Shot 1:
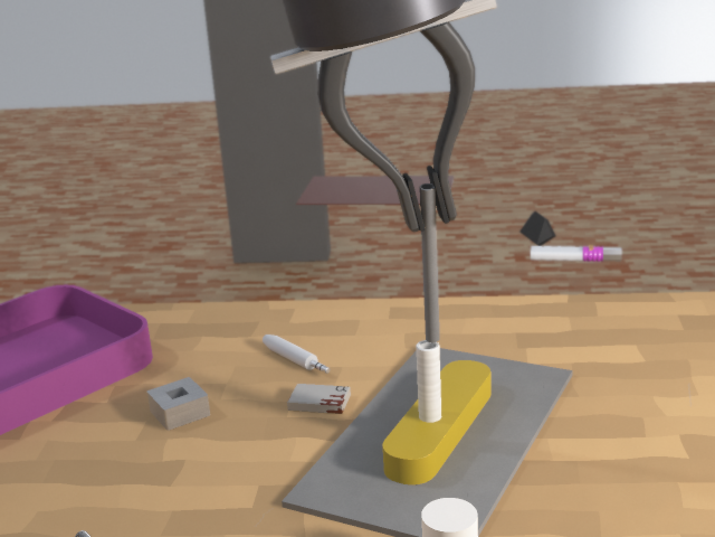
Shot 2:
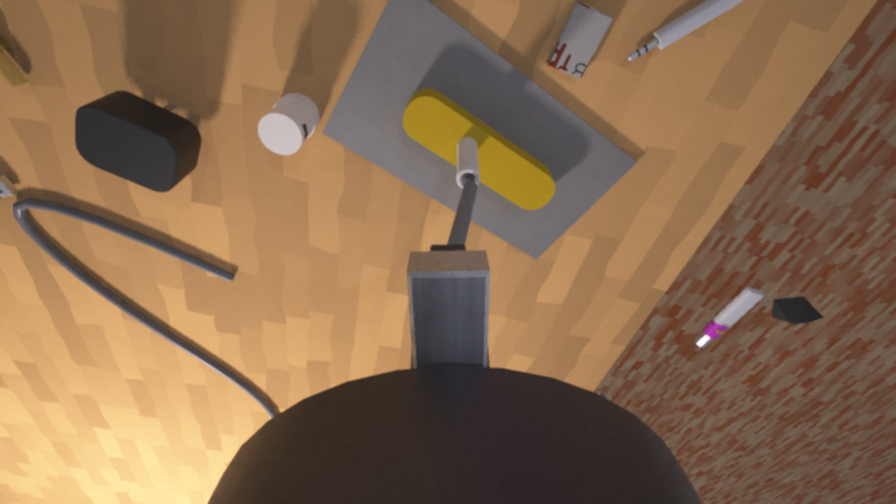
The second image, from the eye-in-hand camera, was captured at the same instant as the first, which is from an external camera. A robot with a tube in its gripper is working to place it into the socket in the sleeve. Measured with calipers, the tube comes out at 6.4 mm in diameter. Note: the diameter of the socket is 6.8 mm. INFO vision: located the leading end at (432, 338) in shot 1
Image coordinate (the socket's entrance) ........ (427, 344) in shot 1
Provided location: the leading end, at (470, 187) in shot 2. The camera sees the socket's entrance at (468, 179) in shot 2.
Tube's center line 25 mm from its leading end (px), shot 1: (431, 291)
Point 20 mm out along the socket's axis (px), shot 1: (426, 304)
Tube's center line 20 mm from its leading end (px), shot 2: (465, 209)
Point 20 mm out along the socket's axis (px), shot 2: (469, 202)
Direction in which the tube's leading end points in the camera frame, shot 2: [0.16, -0.57, 0.80]
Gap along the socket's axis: 2.3 mm
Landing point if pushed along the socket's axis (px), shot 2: (470, 184)
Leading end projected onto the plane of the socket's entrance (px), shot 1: (432, 343)
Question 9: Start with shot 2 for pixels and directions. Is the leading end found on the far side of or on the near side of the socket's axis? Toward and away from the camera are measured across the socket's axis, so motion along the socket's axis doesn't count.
Far side
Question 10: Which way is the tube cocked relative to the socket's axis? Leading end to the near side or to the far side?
Far side
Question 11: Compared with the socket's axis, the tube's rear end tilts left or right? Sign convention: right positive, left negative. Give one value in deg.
-7.7
